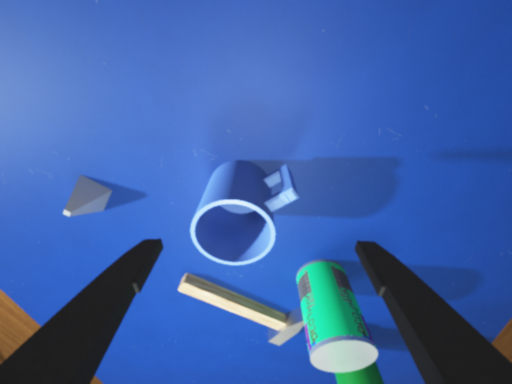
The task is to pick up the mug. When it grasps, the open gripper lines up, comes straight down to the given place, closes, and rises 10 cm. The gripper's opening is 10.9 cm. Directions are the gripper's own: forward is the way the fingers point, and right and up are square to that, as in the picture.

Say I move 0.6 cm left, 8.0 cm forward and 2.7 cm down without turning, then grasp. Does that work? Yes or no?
Yes

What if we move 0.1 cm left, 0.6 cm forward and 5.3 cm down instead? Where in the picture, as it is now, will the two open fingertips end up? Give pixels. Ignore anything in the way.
(180, 291) and (333, 293)

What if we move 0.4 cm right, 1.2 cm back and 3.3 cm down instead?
(174, 297) and (357, 300)
